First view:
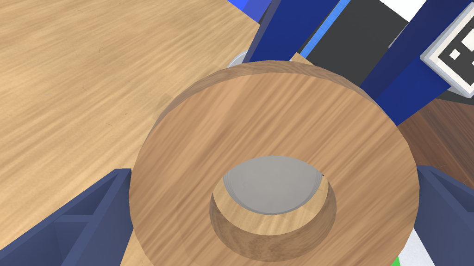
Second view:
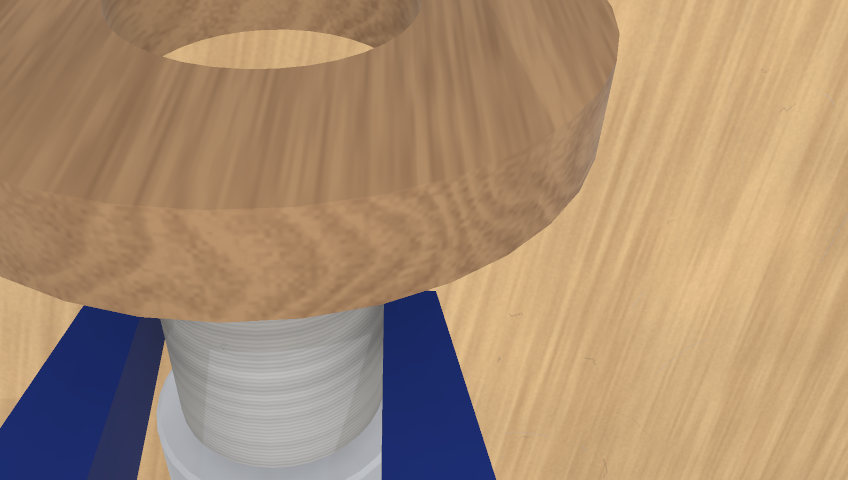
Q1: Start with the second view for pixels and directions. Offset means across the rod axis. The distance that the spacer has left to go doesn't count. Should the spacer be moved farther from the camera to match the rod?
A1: Yes
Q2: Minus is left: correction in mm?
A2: -1.8 mm
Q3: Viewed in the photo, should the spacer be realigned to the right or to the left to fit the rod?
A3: Left
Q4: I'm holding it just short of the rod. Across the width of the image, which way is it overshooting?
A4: To the right.
